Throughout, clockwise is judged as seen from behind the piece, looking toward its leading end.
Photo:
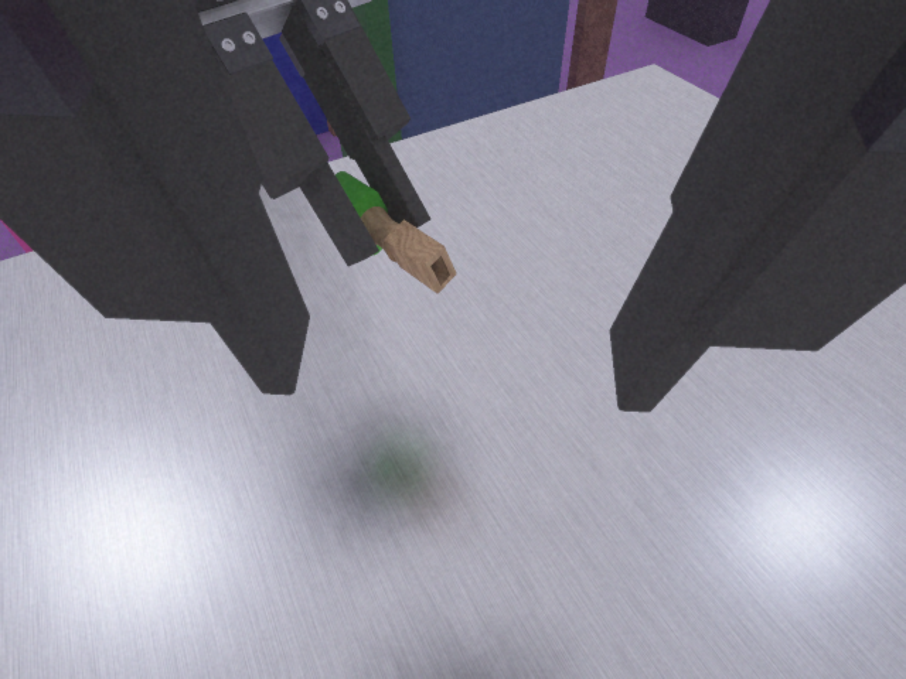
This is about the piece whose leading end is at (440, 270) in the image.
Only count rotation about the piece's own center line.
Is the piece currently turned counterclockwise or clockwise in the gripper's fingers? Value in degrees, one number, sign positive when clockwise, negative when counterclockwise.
18

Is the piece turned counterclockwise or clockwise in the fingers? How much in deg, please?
Clockwise, 18 degrees
